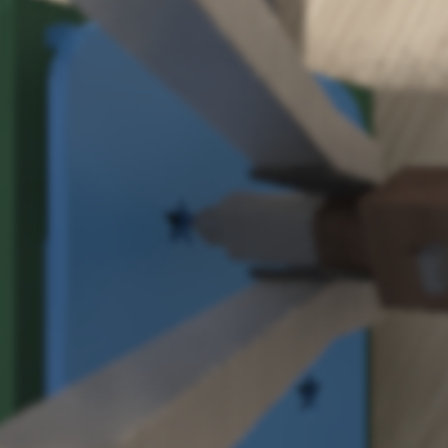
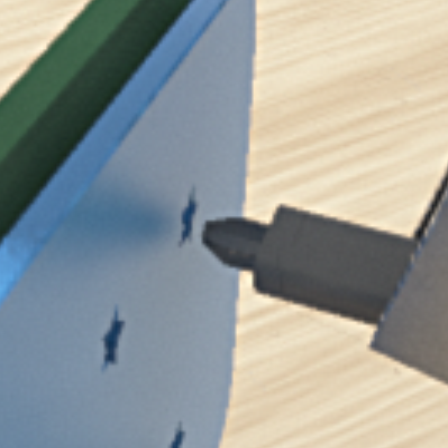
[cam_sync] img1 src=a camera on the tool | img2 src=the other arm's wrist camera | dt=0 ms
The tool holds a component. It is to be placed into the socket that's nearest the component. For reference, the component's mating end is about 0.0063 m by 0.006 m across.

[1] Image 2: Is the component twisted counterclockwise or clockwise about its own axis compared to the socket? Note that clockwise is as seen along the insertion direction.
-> Counterclockwise

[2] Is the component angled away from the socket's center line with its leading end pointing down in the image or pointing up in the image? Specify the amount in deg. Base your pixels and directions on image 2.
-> Up, 4°

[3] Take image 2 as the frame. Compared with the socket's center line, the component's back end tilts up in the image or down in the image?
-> Down
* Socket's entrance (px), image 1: (181, 223)
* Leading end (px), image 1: (196, 223)
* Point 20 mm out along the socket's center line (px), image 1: (281, 218)
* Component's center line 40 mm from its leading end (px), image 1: (415, 237)
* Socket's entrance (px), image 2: (188, 218)
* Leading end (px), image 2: (204, 231)
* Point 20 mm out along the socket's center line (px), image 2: (361, 252)
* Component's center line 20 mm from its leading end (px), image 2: (375, 277)
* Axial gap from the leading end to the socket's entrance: 2.0 mm
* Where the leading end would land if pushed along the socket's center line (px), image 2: (187, 228)
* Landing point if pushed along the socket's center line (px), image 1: (186, 224)
